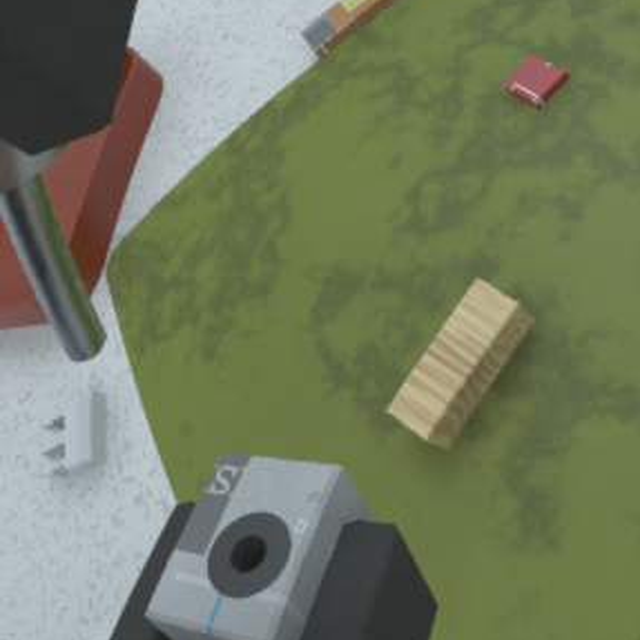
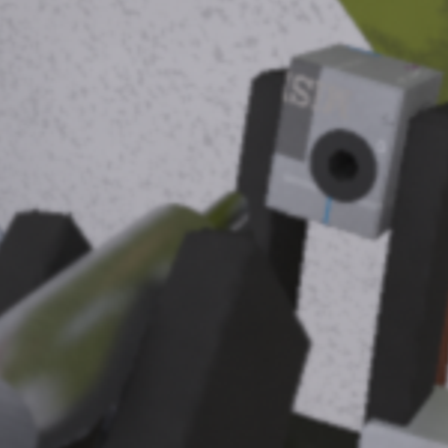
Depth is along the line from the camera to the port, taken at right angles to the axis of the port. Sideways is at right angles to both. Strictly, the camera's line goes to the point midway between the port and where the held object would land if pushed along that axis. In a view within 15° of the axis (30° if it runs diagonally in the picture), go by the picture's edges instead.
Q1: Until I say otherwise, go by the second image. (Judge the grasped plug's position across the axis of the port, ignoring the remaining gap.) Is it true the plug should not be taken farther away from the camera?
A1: Yes

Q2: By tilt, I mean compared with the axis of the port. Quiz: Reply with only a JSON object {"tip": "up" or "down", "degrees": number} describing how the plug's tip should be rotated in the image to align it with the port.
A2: {"tip": "down", "degrees": 5}

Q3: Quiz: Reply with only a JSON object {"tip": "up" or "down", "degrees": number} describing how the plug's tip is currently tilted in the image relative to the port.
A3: {"tip": "up", "degrees": 5}

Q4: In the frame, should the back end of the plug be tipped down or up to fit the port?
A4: up

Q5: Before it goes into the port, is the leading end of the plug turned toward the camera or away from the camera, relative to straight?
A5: away

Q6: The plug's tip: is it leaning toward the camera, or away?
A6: away

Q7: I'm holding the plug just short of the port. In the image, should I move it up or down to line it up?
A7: down

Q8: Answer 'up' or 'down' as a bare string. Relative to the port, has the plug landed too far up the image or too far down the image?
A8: up
